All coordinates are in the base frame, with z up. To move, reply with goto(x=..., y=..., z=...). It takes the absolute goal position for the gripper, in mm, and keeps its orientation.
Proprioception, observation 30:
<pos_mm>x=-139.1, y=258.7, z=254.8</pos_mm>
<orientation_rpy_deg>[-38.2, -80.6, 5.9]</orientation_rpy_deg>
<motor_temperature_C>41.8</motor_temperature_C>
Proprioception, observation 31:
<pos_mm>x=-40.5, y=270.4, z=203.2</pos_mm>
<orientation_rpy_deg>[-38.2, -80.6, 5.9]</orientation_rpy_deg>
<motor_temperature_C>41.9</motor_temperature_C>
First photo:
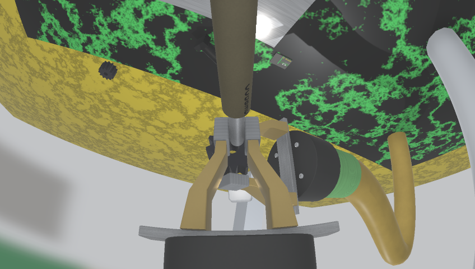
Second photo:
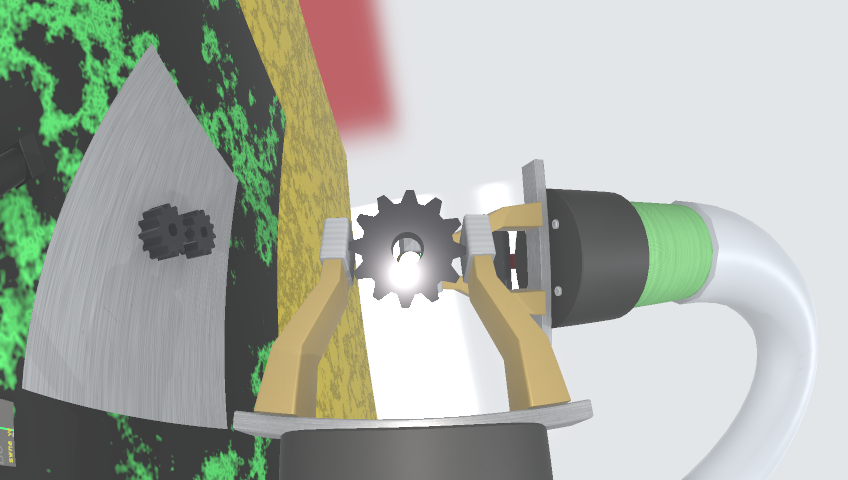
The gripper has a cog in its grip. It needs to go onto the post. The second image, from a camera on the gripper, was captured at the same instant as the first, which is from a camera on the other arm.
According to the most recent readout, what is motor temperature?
41.9 C
